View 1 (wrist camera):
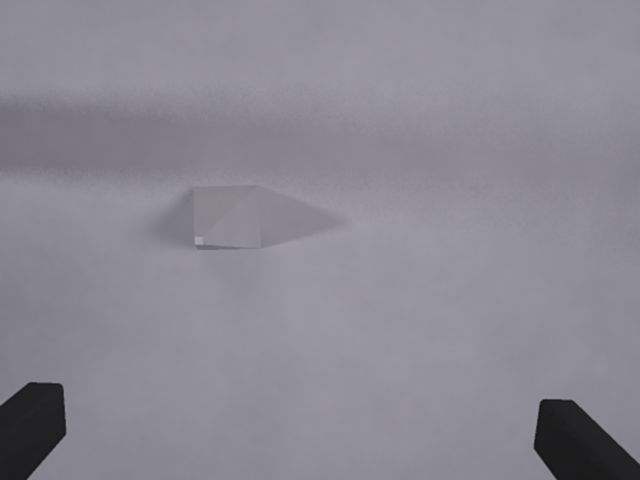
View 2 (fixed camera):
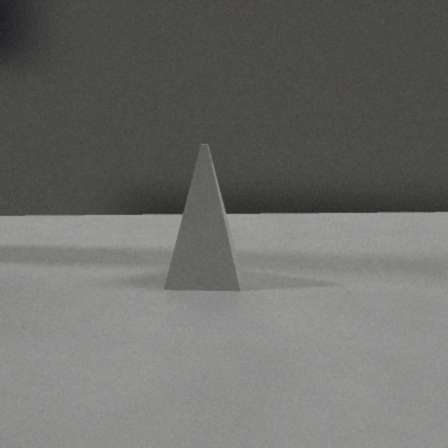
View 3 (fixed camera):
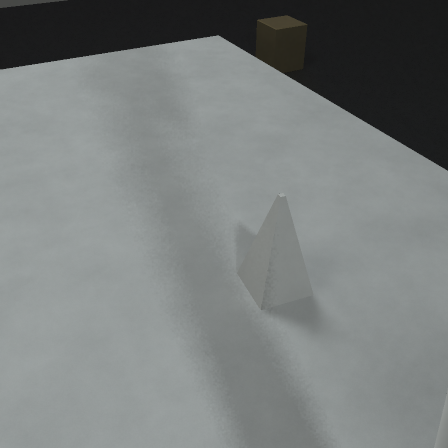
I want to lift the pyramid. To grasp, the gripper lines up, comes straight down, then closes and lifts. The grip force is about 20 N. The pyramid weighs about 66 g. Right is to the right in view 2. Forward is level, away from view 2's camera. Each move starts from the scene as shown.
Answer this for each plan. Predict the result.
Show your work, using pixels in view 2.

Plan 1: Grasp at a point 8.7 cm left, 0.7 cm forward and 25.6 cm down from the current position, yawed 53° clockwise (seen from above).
Open fingertips: (133, 272) and (203, 314)
Their height above the table: -0.6 cm
Way in: a finger hits the table at (219, 305).
Answer: A finger hits the table on the way in.

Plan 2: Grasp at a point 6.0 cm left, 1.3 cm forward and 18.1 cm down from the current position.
Open fingertips: (127, 175) and (287, 177)
Their height above the table: 6.8 cm
Way in: clear.
The fingers overlap it by 2.0 cm from their tips.
Width at the pads: 1.3 cm
Once gripped, the pads press on it about 15° from head-on.
Weight: about 66 g
Center of mass: (204, 243), 0.1 cm horizontally from the middle of where it's gripped
The pads can hold that.
Answer: It's held firmly, and lifts cleanly.

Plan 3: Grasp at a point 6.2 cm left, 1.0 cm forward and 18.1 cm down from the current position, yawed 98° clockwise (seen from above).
Open fingertips: (178, 185) and (223, 167)
Their height above the table: 6.9 cm
Way in: clear.
The fingers overlap it by 1.9 cm from their tips.
Width at the pads: 1.5 cm
Once gripped, the pads press on it about 15° from head-on.
Weight: about 66 g
Center of mass: (204, 243), 0.0 cm horizontally from the middle of where it's gripped
The pads can hold that.
Answer: It's held firmly, and lifts cleanly.

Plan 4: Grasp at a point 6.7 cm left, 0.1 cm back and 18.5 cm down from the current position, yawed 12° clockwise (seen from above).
Open fingertips: (119, 180) and (276, 187)
Their height above the table: 6.5 cm
Way in: clear.
The fingers overlap it by 0.8 cm from their tips.
They meet a corner or a slope.
That's too steep for friction to hold.
Answer: It slips out as the fingers close.

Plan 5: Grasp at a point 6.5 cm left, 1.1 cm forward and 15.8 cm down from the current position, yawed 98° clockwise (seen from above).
Open fingertips: (170, 144) and (217, 135)
Their height above the table: 9.2 cm
Way in: clear.
Between the pads: nothing. They close 0.3 cm short of it.
Answer: The fingers miss it, and close on air.

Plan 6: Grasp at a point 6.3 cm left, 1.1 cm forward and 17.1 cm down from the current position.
Open fingertips: (121, 159) and (283, 161)
Their height above the table: 7.9 cm
Way in: clear.
The fingers overlap it by 1.0 cm from their tips.
Width at the pads: 0.9 cm
Once gripped, the pads press on it about 15° from head-on.
Weight: about 66 g
Center of mass: (204, 243), 0.0 cm horizontally from the middle of where it's gripped
The pads can hold that.
Answer: It's held firmly, and lifts cleanly.

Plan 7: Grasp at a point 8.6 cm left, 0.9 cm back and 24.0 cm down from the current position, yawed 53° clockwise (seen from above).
Open fingertips: (131, 257) and (204, 297)
Their height above the table: 0.9 cm
Way in: clear.
The fingers overlap it by 1.2 cm from their tips.
They meet a corner or a slope.
That's too steep for friction to hold.
Answer: It slips out as the fingers close.

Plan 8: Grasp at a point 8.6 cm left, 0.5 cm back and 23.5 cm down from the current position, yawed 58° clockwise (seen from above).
Open fingertips: (138, 247) and (196, 287)
Their height above the table: 1.4 cm
Way in: clear.
The fingers overlap it by 1.1 cm from their tips.
They meet a corner or a slope.
That's too steep for friction to hold.
Answer: It slips out as the fingers close.
